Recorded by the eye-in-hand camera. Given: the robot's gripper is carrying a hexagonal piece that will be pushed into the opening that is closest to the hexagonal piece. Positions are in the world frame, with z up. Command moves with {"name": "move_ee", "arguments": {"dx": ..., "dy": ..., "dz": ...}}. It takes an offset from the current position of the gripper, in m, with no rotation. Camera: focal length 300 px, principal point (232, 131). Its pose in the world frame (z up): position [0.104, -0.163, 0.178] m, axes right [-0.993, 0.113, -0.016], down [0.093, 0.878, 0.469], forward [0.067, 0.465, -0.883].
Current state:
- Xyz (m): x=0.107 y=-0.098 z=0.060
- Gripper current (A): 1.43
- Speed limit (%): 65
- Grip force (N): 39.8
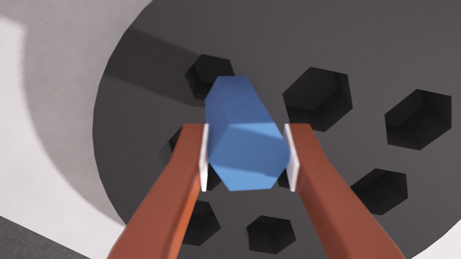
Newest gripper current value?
1.43 A
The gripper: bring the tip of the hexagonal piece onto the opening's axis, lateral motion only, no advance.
{"name": "move_ee", "arguments": {"dx": 0.012, "dy": -0.011, "dz": 0.000}}
